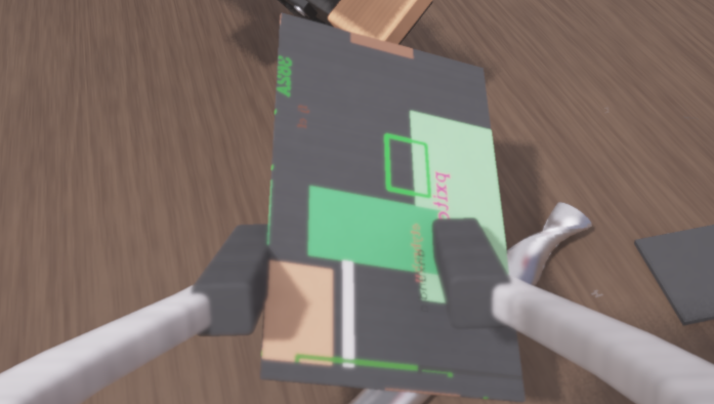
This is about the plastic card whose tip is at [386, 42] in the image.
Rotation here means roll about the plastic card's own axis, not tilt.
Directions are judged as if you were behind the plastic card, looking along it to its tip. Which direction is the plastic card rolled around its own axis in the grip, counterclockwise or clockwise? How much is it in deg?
clockwise, 24 degrees
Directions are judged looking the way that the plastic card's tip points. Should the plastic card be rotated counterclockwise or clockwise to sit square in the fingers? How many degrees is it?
counterclockwise, 24 degrees
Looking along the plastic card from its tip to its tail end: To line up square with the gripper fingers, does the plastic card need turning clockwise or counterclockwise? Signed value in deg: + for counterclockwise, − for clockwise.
-24
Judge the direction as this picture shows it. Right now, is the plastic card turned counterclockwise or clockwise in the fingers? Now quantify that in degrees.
clockwise, 24 degrees
